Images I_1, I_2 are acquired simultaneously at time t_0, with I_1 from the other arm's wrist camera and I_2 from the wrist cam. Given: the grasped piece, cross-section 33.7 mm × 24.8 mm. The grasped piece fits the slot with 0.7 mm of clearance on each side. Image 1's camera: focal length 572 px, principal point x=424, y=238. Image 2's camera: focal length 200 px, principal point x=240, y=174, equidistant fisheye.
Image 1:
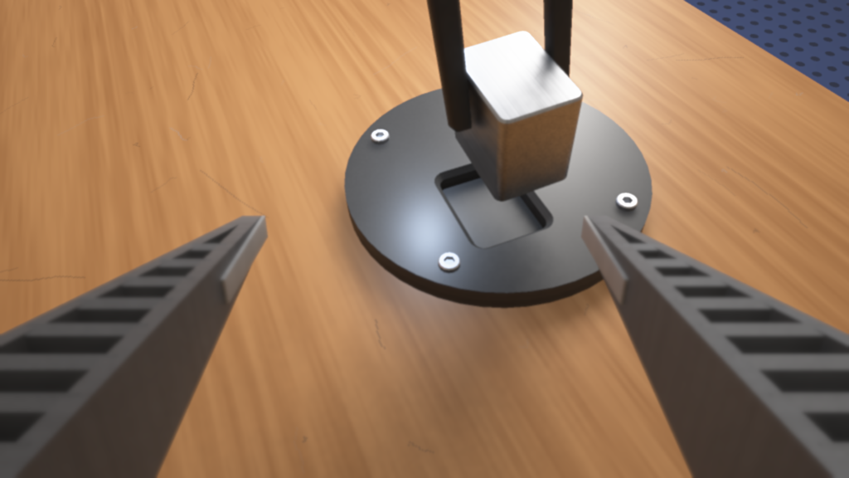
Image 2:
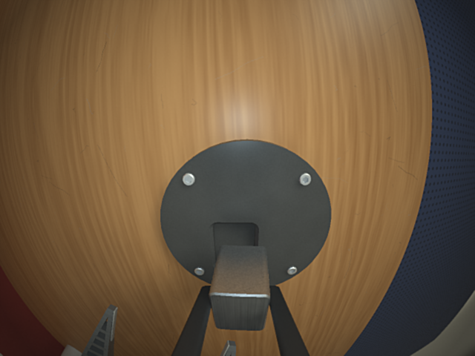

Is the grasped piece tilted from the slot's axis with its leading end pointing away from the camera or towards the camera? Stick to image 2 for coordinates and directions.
towards

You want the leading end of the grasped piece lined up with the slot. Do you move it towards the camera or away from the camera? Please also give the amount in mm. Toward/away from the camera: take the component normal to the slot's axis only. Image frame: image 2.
0 mm

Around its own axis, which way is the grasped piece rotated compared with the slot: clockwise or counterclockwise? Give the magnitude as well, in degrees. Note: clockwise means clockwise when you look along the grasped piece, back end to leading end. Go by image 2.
0 degrees

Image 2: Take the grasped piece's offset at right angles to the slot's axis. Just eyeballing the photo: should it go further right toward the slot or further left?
It should go further left.

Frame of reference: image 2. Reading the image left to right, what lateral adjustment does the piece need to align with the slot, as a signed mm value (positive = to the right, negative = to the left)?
-5 mm

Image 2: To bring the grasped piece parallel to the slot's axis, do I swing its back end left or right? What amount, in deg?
right, 3 degrees

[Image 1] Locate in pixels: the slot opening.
x=491, y=199

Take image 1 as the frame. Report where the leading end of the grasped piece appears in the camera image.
x=508, y=156

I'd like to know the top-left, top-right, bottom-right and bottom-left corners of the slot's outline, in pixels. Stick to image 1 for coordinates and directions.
x=436, y=177, x=502, y=157, x=551, y=222, x=479, y=246

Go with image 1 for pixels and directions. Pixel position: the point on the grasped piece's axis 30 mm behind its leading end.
x=514, y=79

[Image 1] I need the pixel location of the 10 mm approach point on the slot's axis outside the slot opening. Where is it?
x=493, y=177

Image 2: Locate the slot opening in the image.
x=234, y=248

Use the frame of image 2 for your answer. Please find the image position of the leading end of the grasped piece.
x=242, y=267

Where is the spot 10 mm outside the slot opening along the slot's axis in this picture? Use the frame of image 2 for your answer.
x=233, y=258

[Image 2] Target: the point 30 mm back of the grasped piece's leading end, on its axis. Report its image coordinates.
x=239, y=311

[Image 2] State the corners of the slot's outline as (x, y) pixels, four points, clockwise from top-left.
x=212, y=225, x=255, y=225, x=253, y=268, x=215, y=268

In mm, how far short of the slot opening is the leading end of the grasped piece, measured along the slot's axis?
18 mm

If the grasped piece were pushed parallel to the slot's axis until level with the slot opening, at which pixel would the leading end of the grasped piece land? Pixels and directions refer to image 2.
x=242, y=248

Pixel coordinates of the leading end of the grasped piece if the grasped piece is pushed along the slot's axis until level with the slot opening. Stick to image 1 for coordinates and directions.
x=505, y=195

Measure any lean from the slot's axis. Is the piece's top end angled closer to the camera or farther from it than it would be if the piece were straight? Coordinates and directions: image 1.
It's angled closer to the camera.
